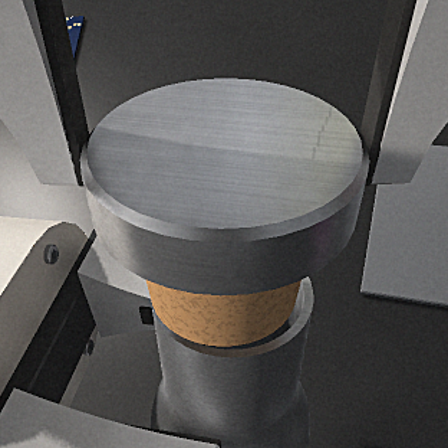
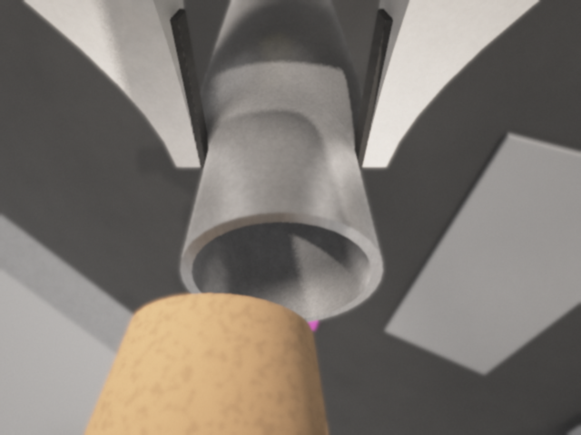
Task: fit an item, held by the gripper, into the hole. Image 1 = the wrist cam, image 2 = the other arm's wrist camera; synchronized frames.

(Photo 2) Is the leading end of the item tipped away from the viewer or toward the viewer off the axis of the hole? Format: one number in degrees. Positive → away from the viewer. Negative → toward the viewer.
0

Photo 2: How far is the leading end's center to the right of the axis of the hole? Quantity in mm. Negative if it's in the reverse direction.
-8

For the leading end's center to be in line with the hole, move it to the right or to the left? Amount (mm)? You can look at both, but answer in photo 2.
8 mm right

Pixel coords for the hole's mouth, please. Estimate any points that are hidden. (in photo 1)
(231, 290)

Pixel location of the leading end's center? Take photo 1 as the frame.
(223, 287)

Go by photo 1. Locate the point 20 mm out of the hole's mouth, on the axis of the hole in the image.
(232, 205)

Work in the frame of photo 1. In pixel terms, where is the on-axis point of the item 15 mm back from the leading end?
(223, 216)

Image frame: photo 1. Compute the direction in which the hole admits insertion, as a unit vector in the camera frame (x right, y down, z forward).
[0.02, 0.69, 0.73]

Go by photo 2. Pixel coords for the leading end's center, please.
(224, 337)

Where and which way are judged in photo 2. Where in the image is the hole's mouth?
(281, 280)

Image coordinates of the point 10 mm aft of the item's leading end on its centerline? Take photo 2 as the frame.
(214, 423)

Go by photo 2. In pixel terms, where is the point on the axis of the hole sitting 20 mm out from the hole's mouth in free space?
(281, 433)

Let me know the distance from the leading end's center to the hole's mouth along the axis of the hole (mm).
9

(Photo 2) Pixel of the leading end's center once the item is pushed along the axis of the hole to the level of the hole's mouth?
(230, 280)

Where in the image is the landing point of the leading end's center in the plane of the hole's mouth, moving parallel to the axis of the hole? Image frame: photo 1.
(223, 322)

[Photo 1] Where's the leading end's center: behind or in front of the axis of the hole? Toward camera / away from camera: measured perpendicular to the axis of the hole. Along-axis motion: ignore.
In front
